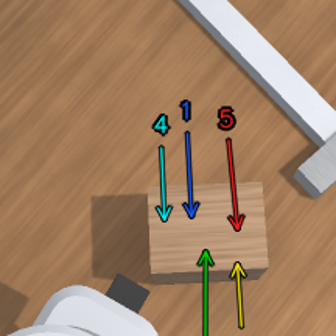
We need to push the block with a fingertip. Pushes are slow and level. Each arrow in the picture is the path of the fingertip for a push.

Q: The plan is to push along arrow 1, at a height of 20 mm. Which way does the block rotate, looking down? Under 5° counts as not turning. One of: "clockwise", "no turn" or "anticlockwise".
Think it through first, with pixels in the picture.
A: The push goes from (187, 132) to (191, 216).
In the picture, it goes mostly down.
The center of mass is at (206, 236). Projected to the push's height, it's at (205, 240).
The push's line passes left of the center of mass.
Pushing down, left of the center of mass, turns it counterclockwise.
Answer: anticlockwise
